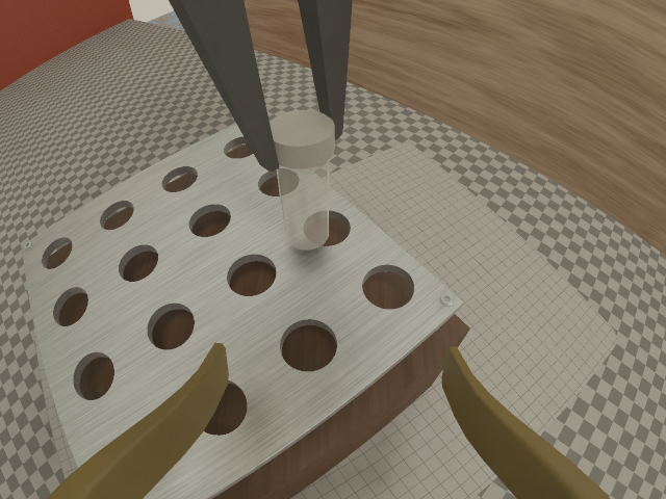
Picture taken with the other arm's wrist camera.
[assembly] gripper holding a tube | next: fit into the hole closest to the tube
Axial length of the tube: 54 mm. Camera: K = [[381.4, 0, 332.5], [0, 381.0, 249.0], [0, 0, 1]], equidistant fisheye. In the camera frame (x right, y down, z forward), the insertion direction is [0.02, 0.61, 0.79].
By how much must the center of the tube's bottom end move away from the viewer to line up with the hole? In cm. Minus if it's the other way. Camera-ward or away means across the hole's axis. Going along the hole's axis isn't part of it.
+0.90
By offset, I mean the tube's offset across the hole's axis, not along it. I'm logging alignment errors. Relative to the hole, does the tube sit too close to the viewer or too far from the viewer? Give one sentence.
It sits too close to the viewer.
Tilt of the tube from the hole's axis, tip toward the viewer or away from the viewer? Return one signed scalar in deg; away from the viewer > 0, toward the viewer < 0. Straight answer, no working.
-1
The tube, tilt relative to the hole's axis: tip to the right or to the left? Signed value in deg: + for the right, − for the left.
-2
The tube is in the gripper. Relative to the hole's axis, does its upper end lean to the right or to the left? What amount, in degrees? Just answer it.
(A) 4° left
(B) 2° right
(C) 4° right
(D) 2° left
B
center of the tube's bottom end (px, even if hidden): (306, 234)
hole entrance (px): (326, 227)
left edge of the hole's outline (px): (303, 229)
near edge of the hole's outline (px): (328, 246)
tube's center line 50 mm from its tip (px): (300, 137)
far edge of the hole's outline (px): (325, 210)
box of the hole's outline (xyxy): [303, 210, 350, 246]
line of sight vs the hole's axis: 41°
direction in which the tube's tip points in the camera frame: [-0.01, 0.63, 0.78]
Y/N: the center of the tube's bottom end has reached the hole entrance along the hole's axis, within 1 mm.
no
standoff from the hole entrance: 0.69 cm
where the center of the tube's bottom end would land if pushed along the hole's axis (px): (308, 244)
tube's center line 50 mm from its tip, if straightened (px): (296, 139)
